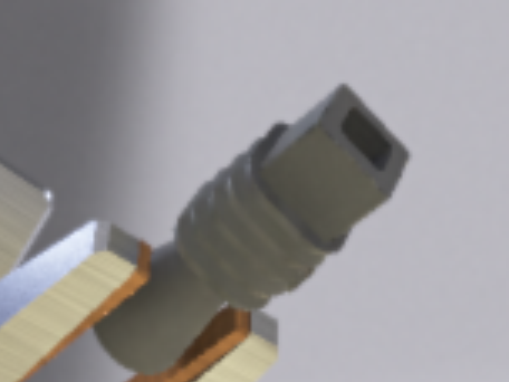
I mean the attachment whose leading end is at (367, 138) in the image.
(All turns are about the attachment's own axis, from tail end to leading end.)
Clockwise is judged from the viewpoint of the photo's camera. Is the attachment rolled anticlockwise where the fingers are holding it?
No

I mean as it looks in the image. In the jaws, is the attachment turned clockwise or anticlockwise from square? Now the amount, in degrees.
Clockwise, 23°
